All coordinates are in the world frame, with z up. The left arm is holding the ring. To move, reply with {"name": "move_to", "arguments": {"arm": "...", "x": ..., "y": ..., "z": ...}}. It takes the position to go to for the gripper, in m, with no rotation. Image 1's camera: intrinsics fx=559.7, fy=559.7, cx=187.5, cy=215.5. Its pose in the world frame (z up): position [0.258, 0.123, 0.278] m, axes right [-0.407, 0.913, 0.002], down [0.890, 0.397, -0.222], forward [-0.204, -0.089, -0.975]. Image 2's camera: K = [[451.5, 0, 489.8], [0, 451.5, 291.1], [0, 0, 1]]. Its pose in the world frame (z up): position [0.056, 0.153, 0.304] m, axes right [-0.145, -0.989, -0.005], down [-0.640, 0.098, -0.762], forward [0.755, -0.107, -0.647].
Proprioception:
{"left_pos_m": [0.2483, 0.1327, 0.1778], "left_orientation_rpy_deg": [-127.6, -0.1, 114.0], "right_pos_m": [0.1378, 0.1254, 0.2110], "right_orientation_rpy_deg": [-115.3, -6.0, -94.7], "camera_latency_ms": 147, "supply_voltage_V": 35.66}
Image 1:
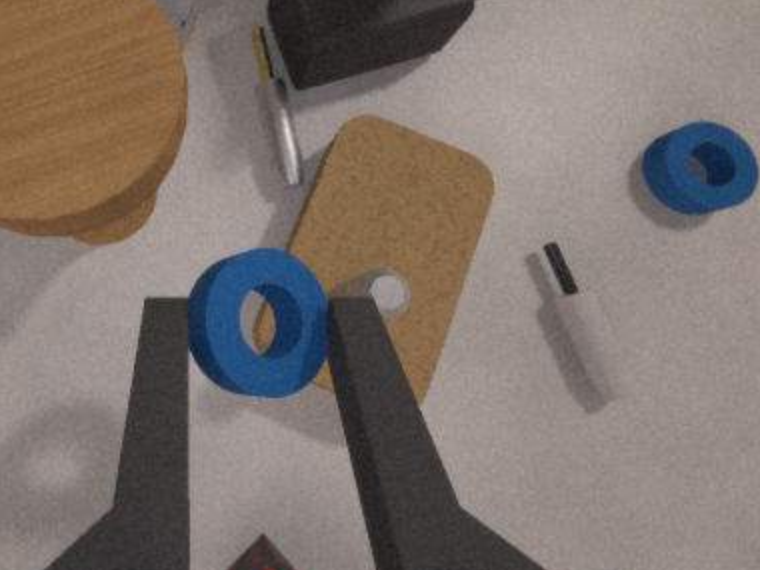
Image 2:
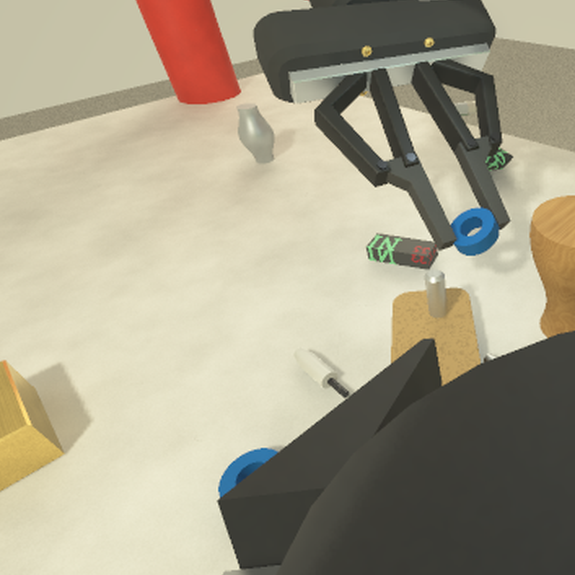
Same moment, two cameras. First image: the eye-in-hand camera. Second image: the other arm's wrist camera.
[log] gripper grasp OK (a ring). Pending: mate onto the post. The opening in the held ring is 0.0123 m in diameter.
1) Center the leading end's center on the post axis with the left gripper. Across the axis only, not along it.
{"name": "move_to", "arguments": {"arm": "left", "x": 0.2310, "y": 0.1563, "z": 0.1778}}
